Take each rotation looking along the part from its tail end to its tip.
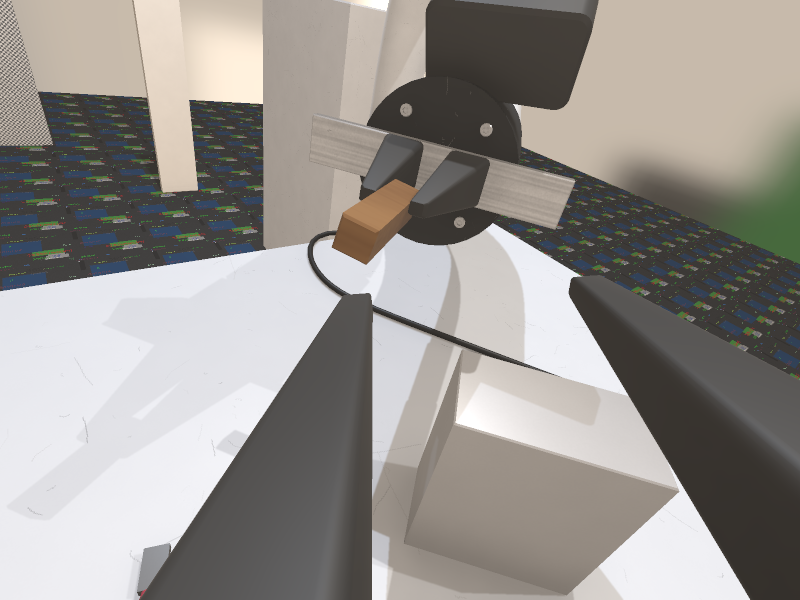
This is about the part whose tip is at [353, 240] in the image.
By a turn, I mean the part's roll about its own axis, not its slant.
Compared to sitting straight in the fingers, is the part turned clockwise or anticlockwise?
anticlockwise
